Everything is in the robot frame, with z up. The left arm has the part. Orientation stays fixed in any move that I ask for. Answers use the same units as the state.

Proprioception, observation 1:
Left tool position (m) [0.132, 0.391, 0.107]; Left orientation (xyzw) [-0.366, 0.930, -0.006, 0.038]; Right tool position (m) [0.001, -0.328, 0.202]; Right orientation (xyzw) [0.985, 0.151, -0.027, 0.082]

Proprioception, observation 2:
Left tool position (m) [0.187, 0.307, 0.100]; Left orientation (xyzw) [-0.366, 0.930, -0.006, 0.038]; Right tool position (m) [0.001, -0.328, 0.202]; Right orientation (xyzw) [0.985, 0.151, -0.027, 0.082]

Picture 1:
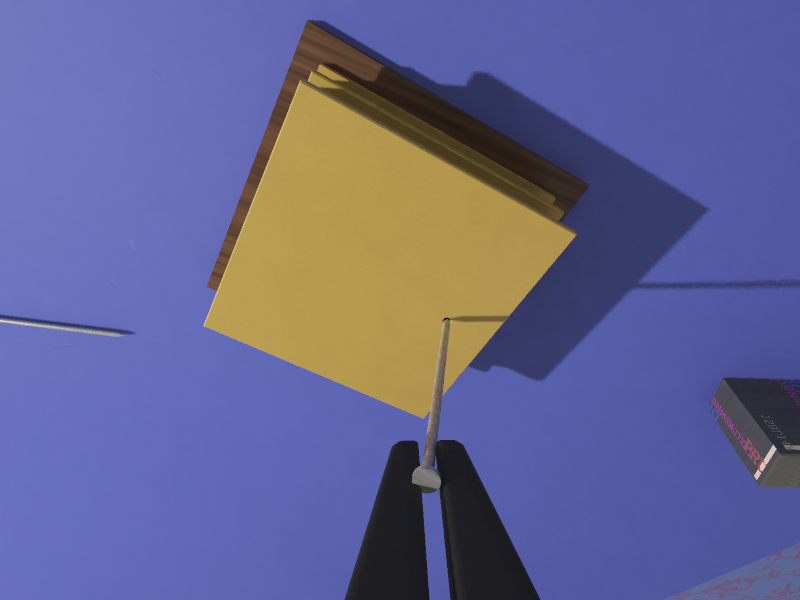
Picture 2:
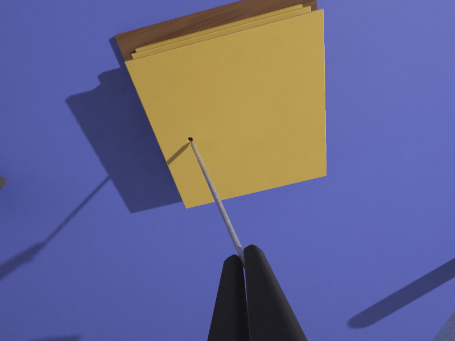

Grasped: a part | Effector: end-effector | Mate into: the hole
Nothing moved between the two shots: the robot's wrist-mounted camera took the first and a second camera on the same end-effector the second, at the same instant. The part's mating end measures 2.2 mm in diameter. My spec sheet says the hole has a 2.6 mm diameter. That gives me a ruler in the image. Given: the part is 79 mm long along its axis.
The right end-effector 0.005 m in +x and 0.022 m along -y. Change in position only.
[0.005, -0.022, 0.000]
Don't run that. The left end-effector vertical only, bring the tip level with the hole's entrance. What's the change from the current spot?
[0.000, 0.000, 0.000]
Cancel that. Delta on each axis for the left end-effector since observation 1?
[0.055, -0.084, -0.007]
